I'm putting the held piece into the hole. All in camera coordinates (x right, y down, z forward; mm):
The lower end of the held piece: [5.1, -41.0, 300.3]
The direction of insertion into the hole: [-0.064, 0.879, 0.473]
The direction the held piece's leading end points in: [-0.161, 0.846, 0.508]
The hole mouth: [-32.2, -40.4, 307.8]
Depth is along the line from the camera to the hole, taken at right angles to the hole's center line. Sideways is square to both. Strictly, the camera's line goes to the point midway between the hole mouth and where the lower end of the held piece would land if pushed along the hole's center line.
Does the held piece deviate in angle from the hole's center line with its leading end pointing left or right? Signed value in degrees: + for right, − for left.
-6
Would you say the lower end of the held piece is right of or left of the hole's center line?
right
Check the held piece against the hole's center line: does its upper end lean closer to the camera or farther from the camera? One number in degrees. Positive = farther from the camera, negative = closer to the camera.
-3
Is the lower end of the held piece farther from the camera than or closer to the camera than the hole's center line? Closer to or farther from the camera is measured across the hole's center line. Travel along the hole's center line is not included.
closer
